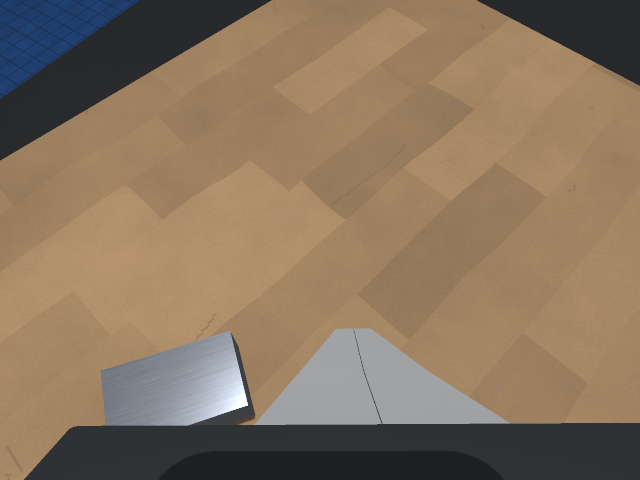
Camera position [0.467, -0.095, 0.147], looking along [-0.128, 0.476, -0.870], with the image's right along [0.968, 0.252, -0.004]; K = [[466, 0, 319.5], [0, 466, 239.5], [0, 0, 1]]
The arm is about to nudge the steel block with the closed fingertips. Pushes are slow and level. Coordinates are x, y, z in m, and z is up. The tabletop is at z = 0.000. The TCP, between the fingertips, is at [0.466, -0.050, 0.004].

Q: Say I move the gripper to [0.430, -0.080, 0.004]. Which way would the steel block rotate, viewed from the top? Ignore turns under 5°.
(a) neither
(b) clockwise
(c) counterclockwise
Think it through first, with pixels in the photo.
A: The push goes from [353, 342] to [211, 411].
In the photo, it goes mostly left.
The center of mass is at [180, 393]. Projected to the push's height, it's at [183, 396].
The push's line passes below the center of mass.
Pushing left, below the center of mass, turns it clockwise.
Answer: b
